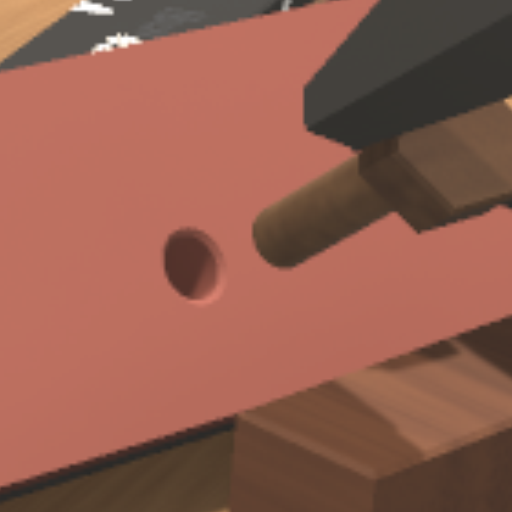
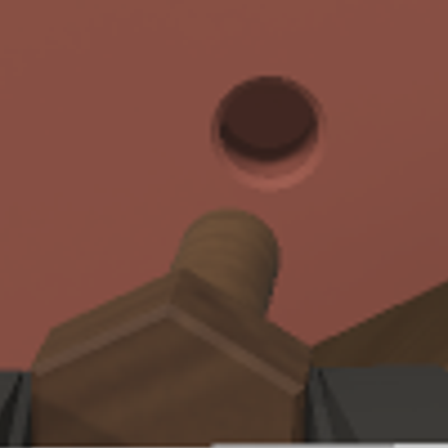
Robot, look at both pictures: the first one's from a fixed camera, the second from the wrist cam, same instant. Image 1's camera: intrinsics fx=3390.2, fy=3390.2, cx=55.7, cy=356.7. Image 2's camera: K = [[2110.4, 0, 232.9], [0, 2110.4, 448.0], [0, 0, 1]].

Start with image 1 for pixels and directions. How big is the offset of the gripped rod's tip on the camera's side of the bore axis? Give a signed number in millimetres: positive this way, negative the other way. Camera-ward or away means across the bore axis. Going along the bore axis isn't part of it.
4.1
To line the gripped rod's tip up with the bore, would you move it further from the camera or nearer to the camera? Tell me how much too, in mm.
4.1 mm further
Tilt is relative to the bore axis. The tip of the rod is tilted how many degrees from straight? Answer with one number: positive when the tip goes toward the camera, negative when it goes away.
-5°
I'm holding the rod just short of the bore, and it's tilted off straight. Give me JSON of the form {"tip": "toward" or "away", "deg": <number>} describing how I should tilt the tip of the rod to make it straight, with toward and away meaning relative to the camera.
{"tip": "toward", "deg": 5}
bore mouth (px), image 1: (194, 266)
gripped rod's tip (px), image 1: (280, 237)
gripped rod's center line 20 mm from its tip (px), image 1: (387, 175)
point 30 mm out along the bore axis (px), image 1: (370, 188)
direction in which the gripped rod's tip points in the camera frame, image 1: [-0.48, 0.28, 0.83]
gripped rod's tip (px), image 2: (229, 256)
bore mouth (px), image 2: (269, 133)
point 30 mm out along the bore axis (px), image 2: (274, 269)
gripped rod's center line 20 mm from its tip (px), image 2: (192, 367)
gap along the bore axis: 19.0 mm
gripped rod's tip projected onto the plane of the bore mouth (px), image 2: (231, 172)
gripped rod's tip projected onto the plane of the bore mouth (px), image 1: (172, 285)
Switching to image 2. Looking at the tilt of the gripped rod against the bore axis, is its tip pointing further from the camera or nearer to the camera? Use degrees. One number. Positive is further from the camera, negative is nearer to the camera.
1
